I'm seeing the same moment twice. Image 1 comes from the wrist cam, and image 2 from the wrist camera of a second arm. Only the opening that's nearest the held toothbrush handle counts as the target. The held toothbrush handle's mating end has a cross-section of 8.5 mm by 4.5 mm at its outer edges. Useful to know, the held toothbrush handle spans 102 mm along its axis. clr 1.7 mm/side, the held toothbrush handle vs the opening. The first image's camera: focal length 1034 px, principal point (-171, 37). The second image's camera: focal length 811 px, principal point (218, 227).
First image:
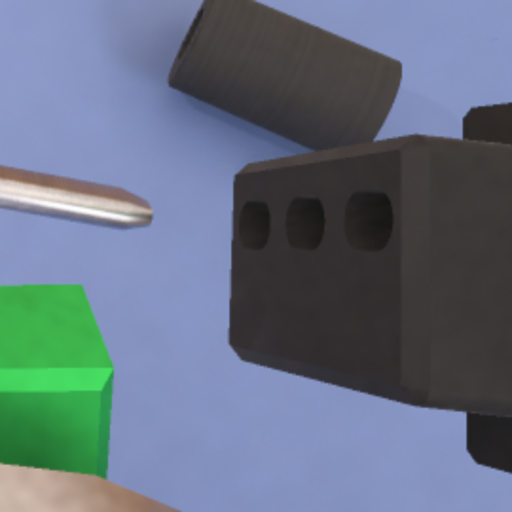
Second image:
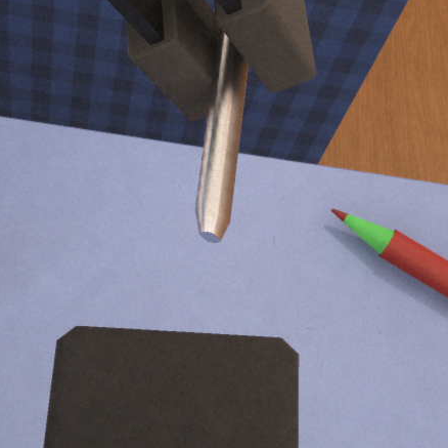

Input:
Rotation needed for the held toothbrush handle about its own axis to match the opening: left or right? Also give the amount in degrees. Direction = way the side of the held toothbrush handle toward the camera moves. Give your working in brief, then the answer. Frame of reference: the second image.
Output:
Across its leading end, its midline runs from (203, 237) to (217, 236)
Matched to the opening, that would run from (202, 236) to (217, 238)
So it's rolled about 29° left
Answer: 29 degrees right
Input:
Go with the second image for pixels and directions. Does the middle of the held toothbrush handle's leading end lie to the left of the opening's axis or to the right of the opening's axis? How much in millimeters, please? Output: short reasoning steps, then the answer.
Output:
Leading end at (210, 237), opening at (210, 374)
Gap along the axis ≈ 23.6 mm
Pushed straight in, it lands at (203, 372)
Its miss has a component of 7.5 px left
Scale that way ≈ 6.14 px/mm
Offset = 7.5 / 6.14 = 1.2 mm
Answer: 1.2 mm left
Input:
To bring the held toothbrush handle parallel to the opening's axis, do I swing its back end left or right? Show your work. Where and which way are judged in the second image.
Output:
Leading end at (210, 237)
30 mm back along its center line: (228, 89)
If it were straight, that would be at (217, 89)
The difference has a component of 11.1 px right
At about 5.32 px/mm, that's 11.1 / 5.32 = 2.1 mm
Its back end leans asin(2.1 / 30) = 4° that way, so its leading end points left
Answer: left
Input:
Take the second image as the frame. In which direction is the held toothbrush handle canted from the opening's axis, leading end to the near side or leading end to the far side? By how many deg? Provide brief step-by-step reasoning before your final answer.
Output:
Leading end at (210, 237)
30 mm back along its center line: (228, 89)
If it were straight, that would be at (217, 89)
The difference has a component of 0.2 px to the near side
At about 2.92 px/mm, that's 0.2 / 2.92 = 0.1 mm
Its back end leans asin(0.1 / 30) = 0° that way
Answer: 0 degrees
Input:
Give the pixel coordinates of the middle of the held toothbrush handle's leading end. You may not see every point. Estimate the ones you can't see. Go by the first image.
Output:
(147, 213)
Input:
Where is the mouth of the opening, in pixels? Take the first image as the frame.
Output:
(304, 223)
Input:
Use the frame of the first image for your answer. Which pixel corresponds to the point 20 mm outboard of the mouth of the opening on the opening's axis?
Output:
(168, 207)
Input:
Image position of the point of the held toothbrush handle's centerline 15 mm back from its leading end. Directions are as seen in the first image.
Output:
(45, 194)
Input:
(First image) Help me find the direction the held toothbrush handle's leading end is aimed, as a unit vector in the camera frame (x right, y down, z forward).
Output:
[0.98, 0.18, 0.00]
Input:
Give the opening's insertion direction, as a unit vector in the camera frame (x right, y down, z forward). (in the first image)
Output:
[0.99, 0.11, 0.01]
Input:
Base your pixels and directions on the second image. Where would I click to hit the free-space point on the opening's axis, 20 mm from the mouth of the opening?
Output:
(215, 259)
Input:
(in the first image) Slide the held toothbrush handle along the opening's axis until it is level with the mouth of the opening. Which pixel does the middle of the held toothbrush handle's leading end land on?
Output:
(308, 231)
